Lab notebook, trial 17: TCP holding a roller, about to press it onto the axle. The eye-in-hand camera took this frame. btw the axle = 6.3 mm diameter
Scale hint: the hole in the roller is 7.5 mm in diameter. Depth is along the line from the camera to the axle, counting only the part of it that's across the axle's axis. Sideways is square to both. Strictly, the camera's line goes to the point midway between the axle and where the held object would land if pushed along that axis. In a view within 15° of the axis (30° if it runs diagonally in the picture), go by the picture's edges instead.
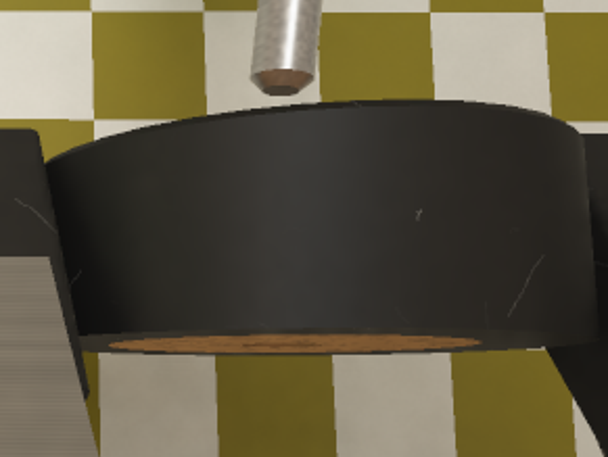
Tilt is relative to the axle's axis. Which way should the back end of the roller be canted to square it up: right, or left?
It should be canted left.
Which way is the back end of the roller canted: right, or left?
It's canted right.
